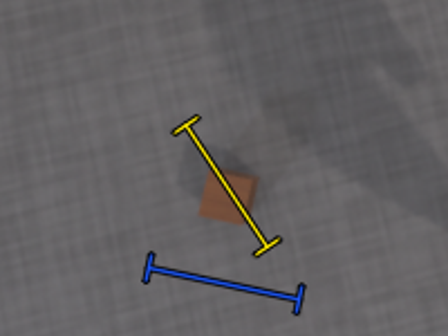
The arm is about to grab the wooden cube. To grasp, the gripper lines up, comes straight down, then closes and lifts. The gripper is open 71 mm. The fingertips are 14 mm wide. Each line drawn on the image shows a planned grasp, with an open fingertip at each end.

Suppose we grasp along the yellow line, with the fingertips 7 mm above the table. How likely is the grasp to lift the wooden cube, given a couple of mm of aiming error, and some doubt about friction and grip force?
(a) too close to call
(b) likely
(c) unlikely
b
